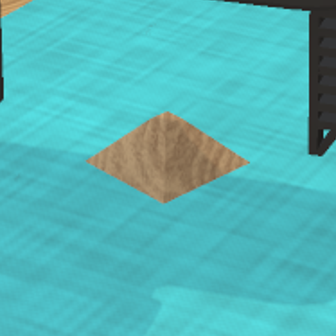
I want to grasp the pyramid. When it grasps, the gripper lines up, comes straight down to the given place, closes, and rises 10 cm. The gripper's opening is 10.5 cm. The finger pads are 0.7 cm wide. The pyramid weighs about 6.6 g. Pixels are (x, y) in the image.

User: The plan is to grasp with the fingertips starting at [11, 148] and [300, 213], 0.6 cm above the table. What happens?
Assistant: The fingers miss it, and close on air.
